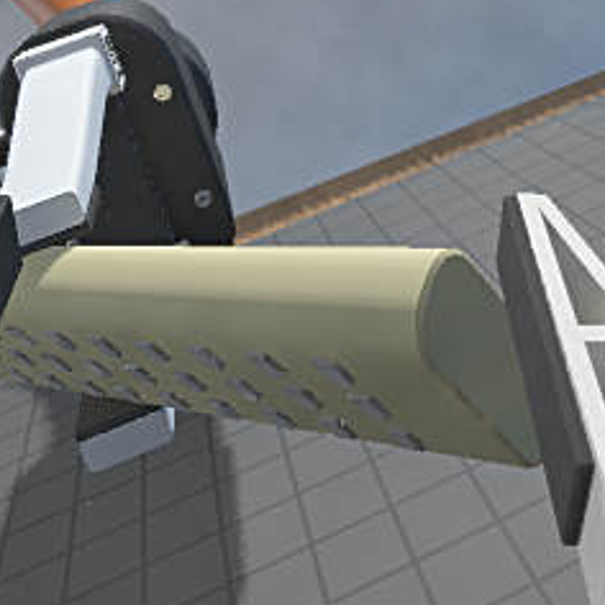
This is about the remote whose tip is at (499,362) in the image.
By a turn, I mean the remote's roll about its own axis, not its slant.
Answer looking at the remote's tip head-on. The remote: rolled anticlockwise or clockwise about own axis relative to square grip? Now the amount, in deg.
26 degrees anticlockwise
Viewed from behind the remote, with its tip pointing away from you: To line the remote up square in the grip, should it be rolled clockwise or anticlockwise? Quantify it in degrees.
26 degrees anticlockwise
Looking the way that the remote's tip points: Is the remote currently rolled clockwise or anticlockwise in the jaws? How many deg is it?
26 degrees clockwise
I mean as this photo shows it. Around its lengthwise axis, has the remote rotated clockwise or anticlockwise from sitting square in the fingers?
Anticlockwise
